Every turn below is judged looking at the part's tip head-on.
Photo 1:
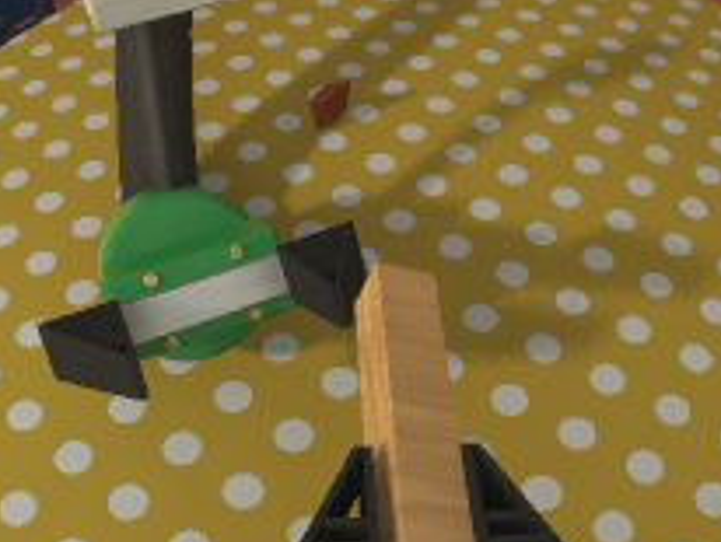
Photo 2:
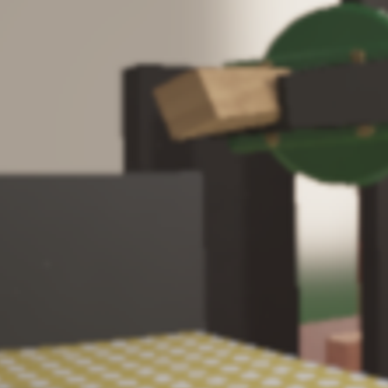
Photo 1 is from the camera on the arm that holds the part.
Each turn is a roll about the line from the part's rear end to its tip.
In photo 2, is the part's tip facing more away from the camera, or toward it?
toward
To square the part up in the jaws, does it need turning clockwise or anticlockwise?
clockwise
